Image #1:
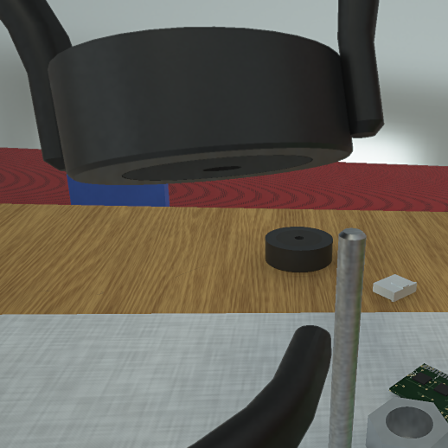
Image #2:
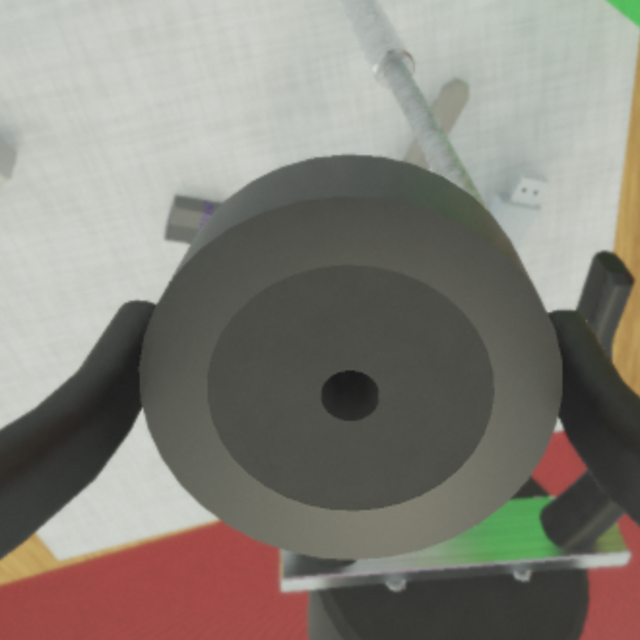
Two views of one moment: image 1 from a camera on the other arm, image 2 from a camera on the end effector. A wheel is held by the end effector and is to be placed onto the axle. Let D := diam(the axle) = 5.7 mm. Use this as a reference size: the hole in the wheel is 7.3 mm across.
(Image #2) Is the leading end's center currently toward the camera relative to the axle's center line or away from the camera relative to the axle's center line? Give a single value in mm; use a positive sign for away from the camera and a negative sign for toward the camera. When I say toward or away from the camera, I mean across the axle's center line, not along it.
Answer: -9.2

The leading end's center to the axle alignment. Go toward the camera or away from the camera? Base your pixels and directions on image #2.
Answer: Away
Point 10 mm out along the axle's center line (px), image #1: (355,184)
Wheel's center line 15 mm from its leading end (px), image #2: (350,381)

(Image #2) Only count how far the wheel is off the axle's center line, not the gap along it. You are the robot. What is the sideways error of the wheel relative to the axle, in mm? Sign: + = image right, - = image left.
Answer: -24.4 mm
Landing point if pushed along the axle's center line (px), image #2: (338,274)
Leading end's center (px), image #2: (351,324)
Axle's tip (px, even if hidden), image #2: (495,255)
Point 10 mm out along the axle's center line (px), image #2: (518,298)
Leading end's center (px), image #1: (222,168)
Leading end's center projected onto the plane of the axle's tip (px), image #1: (224,220)
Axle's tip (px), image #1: (352,231)

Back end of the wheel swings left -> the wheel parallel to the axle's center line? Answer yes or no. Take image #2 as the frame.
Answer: No

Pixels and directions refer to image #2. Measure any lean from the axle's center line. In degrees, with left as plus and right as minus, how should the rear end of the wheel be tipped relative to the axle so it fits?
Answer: -5°
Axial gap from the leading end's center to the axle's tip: 10.8 mm
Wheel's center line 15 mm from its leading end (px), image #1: (210,90)

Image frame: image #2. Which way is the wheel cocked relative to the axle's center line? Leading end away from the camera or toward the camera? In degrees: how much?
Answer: Away, 21°

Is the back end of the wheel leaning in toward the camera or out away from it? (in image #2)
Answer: toward

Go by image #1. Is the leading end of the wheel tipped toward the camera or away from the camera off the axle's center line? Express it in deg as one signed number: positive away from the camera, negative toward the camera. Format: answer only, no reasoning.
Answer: -20

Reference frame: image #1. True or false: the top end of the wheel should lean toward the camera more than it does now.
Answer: True
